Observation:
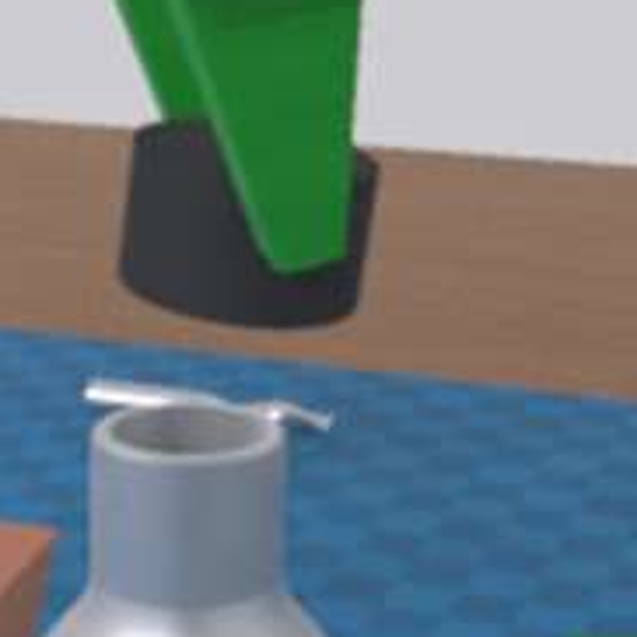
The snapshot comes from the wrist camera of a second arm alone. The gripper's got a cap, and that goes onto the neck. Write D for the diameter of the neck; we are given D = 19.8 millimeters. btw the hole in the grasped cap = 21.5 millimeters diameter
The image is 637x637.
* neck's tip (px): (188, 429)
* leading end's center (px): (237, 288)
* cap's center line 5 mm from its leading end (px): (244, 241)
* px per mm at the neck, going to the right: 9.8
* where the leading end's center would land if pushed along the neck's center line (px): (234, 433)
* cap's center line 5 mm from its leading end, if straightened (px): (238, 240)
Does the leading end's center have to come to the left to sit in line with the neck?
yes
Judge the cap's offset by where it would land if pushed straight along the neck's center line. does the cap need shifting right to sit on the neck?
no
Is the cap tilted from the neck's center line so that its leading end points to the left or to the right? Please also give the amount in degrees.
left, 7 degrees
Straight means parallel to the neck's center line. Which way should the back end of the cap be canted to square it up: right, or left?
It should be canted left.
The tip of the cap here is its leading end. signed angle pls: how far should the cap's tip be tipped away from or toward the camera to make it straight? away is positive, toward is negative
-4°
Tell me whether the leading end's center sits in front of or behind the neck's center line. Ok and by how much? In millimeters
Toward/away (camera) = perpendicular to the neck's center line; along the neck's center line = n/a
in front, 1.2 mm
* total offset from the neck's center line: 4.8 mm
